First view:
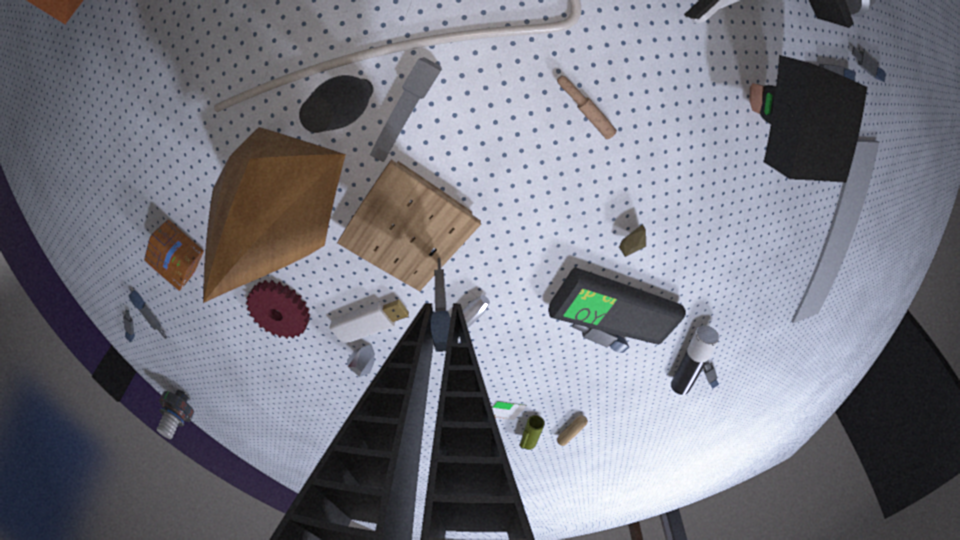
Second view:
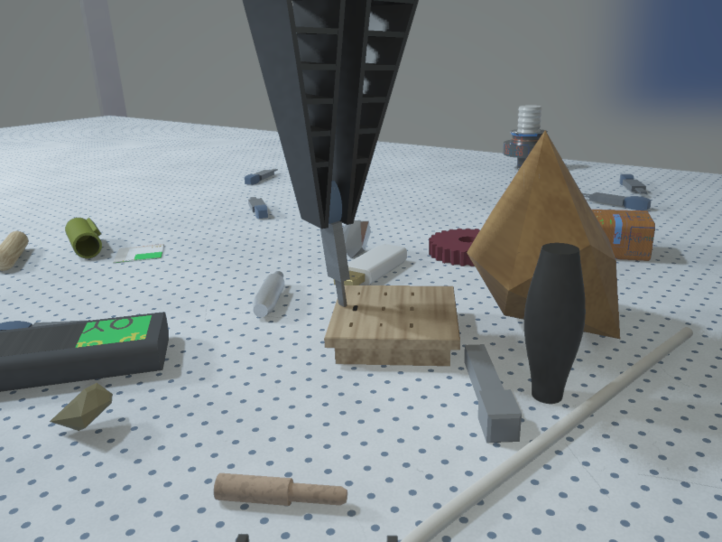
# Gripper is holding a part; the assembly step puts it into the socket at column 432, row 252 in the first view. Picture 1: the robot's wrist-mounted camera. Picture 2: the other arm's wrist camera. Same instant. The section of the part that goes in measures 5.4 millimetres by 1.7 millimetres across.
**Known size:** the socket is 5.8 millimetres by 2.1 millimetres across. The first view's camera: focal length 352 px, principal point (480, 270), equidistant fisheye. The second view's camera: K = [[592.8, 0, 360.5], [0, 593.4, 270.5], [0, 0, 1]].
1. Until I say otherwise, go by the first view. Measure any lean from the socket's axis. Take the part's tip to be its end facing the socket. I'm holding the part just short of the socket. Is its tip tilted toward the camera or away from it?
Toward the camera.
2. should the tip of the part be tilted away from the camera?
yes
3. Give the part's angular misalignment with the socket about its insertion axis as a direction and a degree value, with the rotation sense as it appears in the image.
anticlockwise 39.9 deg
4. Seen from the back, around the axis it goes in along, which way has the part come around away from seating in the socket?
Counterclockwise
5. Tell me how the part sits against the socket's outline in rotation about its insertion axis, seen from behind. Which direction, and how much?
Counterclockwise, 39.9 degrees
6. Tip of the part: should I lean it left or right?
Right.
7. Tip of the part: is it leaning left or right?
Left.
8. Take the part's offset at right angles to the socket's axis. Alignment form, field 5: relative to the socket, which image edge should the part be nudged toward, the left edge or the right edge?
Left edge
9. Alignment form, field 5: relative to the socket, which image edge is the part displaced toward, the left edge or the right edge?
Right edge
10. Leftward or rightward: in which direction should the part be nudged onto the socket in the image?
Leftward
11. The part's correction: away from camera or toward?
Toward the camera.
